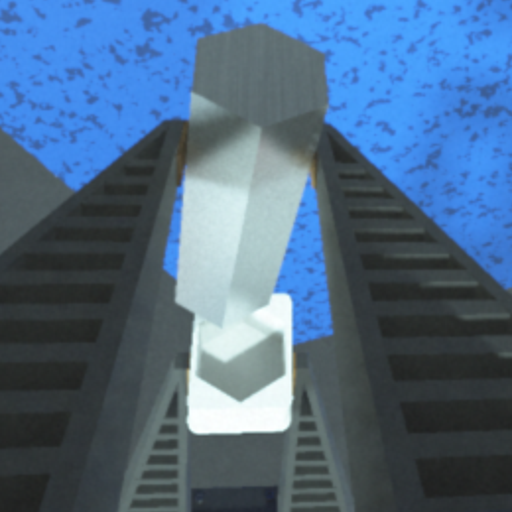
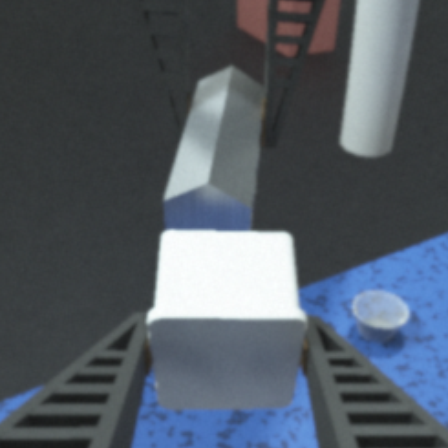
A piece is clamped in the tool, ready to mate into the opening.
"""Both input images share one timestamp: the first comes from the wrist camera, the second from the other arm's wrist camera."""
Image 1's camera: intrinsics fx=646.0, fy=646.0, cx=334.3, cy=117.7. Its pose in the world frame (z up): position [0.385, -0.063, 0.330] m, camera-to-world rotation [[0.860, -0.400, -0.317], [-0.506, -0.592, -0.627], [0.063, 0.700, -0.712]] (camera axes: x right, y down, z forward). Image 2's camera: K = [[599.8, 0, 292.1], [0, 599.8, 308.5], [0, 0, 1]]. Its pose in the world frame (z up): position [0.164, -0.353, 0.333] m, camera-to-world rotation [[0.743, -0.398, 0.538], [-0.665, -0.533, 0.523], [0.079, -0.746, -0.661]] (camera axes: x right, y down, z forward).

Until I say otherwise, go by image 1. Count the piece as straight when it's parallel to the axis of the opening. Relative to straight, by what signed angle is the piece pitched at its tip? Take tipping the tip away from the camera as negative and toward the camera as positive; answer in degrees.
+6°
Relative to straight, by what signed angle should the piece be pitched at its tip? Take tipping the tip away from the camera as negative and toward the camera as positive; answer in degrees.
-6°
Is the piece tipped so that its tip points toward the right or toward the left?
Its tip points toward the left.
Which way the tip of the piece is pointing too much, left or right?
It points too much to the left.
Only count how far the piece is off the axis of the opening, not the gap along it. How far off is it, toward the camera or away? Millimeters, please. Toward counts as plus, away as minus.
-11.6 mm
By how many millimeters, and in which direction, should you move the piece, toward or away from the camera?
11.6 mm toward the camera
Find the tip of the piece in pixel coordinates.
[224, 279]
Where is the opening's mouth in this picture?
[242, 348]
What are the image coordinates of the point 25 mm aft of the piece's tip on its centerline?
[231, 237]
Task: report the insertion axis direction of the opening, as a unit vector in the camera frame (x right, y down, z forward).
[-0.12, 0.59, 0.80]
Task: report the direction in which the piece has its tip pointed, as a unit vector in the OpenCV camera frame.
[-0.21, 0.67, 0.71]
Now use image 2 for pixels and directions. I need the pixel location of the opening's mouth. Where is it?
[227, 281]
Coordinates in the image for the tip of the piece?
[207, 224]
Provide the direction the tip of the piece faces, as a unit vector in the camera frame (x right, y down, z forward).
[-0.02, 0.70, -0.71]
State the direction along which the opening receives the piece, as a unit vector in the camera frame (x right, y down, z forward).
[0.07, 0.78, -0.63]
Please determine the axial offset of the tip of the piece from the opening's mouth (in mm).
36.5
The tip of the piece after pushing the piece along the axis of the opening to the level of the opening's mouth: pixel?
[205, 305]
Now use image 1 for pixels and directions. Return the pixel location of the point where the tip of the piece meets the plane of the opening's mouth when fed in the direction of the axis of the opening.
[225, 317]
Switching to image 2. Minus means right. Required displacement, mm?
-6.4 mm
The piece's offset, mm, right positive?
-6.4 mm
